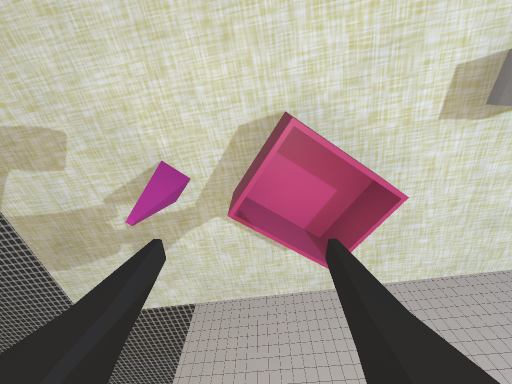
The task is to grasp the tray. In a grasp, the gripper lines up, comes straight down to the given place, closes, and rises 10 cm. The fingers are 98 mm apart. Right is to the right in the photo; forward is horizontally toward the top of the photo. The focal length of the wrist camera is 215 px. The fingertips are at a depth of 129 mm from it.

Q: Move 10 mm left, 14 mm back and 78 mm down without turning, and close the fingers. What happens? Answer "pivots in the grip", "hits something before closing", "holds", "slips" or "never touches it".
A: holds

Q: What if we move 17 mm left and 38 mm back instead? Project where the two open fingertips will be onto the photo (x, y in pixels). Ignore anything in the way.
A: (149, 291) and (293, 292)

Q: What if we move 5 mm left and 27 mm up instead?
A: (131, 285) and (332, 285)

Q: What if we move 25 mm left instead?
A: (123, 248) and (285, 247)

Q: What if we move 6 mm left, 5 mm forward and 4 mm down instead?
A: (155, 237) and (316, 237)

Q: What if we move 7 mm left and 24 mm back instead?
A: (159, 277) and (309, 277)

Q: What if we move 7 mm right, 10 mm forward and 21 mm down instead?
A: (184, 215) and (330, 214)

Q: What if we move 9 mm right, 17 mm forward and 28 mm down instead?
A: (189, 201) and (332, 200)
